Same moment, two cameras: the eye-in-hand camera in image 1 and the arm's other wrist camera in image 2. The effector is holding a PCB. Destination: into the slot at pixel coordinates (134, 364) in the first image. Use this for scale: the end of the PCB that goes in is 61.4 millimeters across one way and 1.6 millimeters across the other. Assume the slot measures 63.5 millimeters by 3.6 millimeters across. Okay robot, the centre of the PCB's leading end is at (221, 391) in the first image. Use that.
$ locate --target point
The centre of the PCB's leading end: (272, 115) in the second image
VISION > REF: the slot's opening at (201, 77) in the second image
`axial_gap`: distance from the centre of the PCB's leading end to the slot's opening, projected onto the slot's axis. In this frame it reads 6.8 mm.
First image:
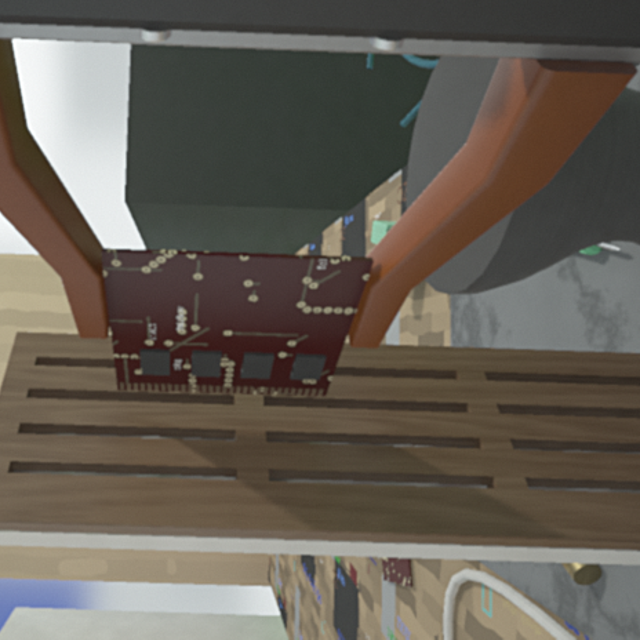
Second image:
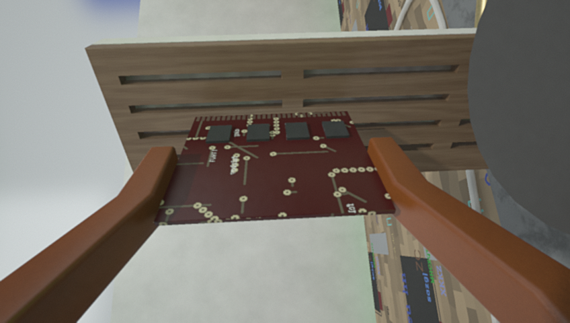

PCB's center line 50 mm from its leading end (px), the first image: (235, 272)
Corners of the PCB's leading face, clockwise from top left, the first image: (121, 385), (321, 392), (322, 397), (121, 390)
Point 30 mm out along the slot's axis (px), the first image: (130, 299)
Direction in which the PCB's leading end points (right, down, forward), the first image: [-0.03, 0.66, 0.75]
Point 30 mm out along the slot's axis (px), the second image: (184, 110)
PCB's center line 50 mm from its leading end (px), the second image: (276, 201)
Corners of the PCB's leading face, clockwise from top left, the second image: (198, 116), (344, 110), (344, 114), (198, 119)
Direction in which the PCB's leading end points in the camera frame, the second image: [-0.06, -0.59, 0.80]
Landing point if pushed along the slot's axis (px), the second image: (271, 108)
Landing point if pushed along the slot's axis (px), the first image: (220, 404)
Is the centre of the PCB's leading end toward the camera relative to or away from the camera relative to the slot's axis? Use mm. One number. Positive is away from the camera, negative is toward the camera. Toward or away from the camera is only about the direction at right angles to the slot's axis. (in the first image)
-14.8
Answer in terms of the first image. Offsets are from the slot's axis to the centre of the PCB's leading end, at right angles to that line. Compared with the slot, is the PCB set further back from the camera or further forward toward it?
Further forward
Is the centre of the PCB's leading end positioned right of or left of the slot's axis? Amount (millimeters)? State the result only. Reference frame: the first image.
Right, 26.9 mm
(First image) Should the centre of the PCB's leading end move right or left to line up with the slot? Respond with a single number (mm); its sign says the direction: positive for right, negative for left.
-26.9
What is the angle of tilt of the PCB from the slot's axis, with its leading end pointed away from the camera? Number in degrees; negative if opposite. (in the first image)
2
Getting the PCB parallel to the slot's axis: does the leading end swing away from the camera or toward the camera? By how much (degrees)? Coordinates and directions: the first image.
Toward, 2°
